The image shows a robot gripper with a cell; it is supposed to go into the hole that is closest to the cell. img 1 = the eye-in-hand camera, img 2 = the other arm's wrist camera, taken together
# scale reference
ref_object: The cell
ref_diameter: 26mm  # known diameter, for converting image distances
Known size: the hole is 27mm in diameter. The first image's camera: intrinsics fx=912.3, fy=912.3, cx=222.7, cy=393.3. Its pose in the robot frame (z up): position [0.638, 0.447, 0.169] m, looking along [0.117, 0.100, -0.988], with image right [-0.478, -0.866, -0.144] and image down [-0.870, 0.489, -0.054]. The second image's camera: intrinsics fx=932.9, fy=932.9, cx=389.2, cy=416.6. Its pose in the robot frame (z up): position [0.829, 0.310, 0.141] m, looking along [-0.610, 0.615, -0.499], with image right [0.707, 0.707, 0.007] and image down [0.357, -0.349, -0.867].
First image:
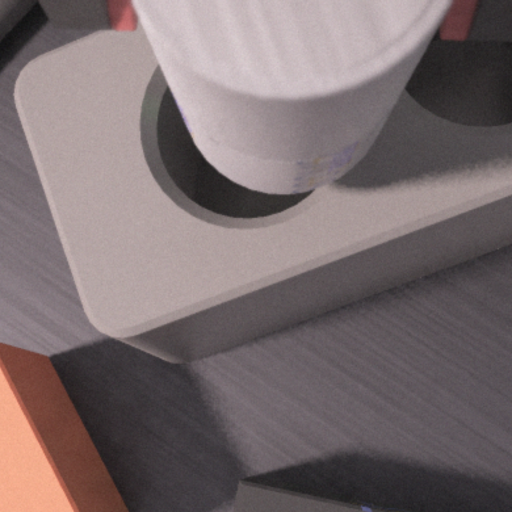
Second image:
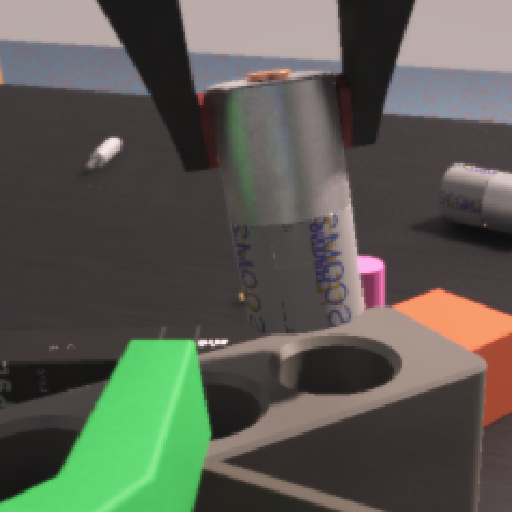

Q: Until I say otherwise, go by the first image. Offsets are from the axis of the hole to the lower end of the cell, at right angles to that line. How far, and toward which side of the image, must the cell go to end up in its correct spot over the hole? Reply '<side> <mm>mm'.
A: left 5.6mm

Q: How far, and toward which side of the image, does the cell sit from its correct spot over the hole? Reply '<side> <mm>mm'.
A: right 5.6mm

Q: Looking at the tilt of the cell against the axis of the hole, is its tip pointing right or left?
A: Left

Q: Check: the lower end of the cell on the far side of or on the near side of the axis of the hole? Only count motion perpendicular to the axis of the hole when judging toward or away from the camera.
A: Near side

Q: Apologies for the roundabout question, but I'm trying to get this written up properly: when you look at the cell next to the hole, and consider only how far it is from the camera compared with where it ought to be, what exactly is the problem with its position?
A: It's too close to the camera

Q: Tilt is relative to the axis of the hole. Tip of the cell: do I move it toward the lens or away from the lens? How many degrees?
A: Toward the lens, 8.5°

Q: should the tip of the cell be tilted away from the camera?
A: no
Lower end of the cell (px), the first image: [284, 89]
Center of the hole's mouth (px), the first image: [248, 119]
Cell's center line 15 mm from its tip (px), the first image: [286, 54]
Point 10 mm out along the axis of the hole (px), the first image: [238, 92]
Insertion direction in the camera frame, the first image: [0.14, 0.05, 0.99]
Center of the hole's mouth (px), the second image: [335, 363]
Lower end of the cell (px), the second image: [306, 315]
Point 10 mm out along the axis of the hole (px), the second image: [334, 323]
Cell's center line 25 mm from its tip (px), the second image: [288, 203]
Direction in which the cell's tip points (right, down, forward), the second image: [0.11, 0.91, 0.41]
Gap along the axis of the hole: 12.2 mm
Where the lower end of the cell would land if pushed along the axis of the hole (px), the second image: [308, 364]
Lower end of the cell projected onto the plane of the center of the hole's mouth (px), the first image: [291, 123]

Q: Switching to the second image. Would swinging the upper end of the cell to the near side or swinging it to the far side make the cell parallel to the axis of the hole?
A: Near side

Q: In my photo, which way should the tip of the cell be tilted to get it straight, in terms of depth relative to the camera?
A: Away from the camera
